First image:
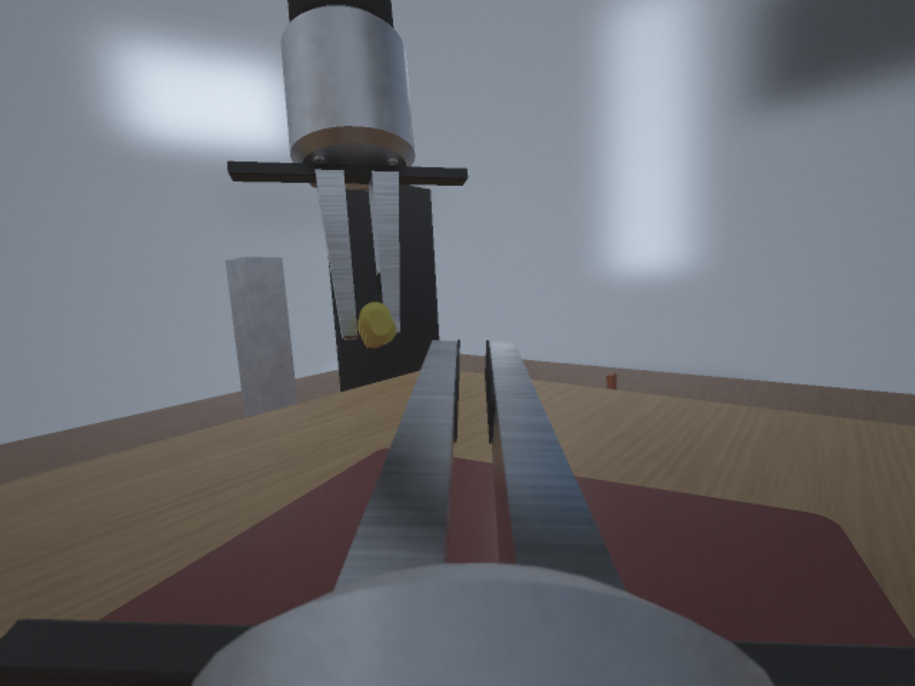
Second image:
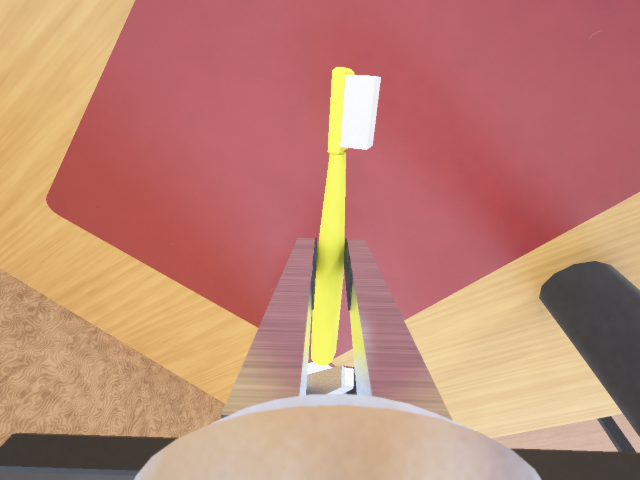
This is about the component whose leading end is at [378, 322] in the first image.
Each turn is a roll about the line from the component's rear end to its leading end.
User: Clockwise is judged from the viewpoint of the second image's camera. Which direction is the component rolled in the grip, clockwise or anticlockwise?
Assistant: Clockwise
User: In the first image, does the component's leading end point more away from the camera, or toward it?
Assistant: Toward
